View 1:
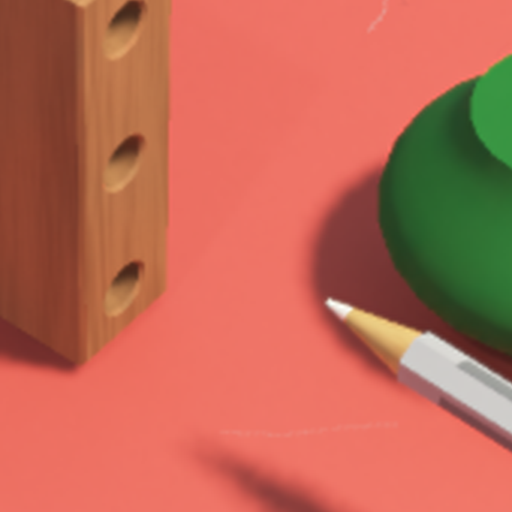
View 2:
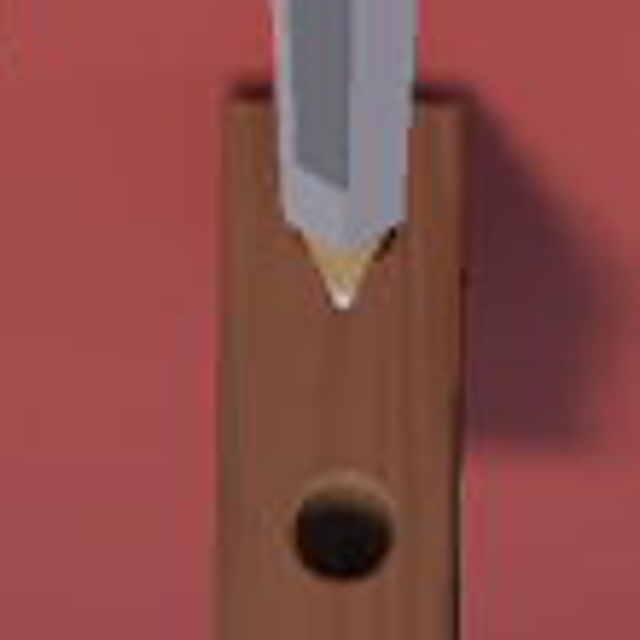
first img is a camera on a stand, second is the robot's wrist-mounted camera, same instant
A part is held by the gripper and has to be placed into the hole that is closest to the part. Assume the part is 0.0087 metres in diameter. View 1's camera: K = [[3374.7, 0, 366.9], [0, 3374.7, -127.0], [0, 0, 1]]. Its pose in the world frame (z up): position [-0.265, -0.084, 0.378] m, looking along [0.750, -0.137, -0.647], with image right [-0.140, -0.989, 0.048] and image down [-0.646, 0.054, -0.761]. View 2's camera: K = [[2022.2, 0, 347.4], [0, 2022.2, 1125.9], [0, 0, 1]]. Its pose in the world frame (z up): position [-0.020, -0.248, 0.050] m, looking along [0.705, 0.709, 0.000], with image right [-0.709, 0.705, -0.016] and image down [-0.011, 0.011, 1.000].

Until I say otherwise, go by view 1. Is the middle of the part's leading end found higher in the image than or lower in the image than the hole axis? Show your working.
Leading end at (327,302), hole at (124,163)
Gap along the axis ≈ 40.7 mm
Pushed straight in, it lands at (124,181)
Its miss has a component of 15.9 px down in the image
Scale that way ≈ 6.33 px/mm
Offset = 15.9 / 6.33 = 2.5 mm
Answer: Lower
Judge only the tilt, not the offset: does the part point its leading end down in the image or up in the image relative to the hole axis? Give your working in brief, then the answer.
Leading end at (327,302)
30 mm back along its center line: (485,402)
If it were straight, that would be at (486,396)
The difference has a component of 5.3 px down in the image
At about 6.7 px/mm, that's 5.3 / 6.7 = 0.8 mm
Its tail end leans asin(0.8 / 30) = 2° that way, so its leading end points up in the image
Answer: Up
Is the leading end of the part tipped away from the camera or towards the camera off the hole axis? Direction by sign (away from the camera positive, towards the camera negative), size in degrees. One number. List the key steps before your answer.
If it were straight, the part would be seen about 67° from end-on
It's seen about 69° from end-on
Its tail end leans 69 - 67 = 2° away from the camera, so its leading end points towards the camera
Answer: -2
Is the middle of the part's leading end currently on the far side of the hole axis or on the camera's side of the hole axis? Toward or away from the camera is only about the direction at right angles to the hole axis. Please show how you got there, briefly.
View 1: leading end at (327,302), hole at (124,163)
View 2: leading end at (343,302), hole at (343,528)
Let g be the gap along the axis, d the offset away from view 1's camera, and s the offset downward in view 1
s ≈ 2.5 mm
In view 1 it looks 37.9 mm out along the axis: 0.89 g + 0.45 d = 37.9
In view 2 it looks 15.6 mm out along the axis: 0.28 g + 0.78 d + 0.56 s = 15.6
Solving: g = 40.8 mm, d = 3.6 mm
Answer: Far side
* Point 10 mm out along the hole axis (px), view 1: (173,192)
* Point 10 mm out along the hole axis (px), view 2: (343,494)
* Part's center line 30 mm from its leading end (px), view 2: (343,66)
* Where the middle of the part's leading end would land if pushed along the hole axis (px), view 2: (344,482)
